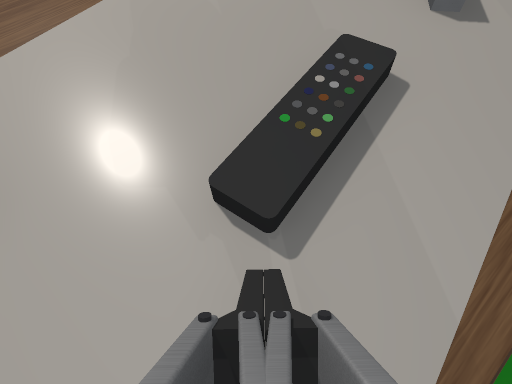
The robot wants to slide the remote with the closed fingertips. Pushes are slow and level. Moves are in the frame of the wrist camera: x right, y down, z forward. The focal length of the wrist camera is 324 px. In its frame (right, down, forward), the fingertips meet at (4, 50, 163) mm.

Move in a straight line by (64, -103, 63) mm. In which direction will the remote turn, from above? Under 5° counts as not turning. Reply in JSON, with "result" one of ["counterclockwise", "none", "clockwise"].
{"result": "none"}
